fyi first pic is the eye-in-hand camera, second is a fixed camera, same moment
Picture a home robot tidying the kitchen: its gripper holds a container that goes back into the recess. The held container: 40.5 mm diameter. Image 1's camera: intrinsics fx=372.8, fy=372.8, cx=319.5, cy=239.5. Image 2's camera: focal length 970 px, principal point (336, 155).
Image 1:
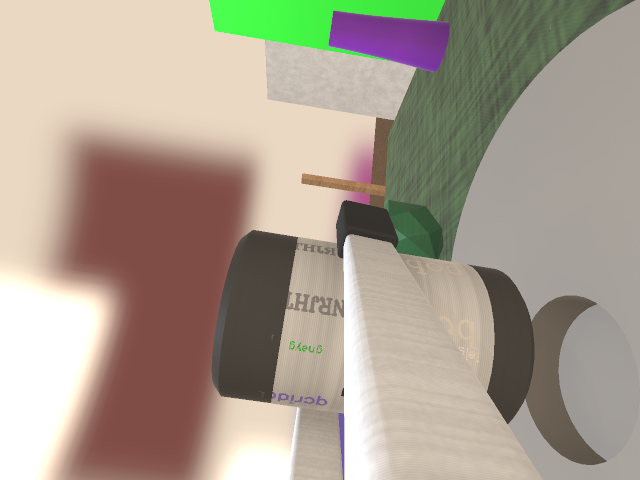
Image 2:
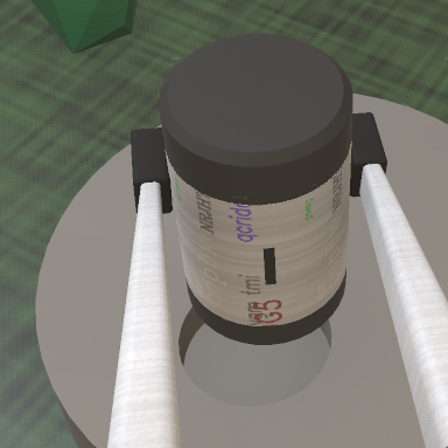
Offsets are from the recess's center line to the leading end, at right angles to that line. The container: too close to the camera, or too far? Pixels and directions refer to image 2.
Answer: Too far
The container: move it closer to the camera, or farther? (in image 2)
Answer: Closer
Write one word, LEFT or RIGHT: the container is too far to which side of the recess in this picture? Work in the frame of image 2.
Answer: RIGHT
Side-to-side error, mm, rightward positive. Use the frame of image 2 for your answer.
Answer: 4 mm
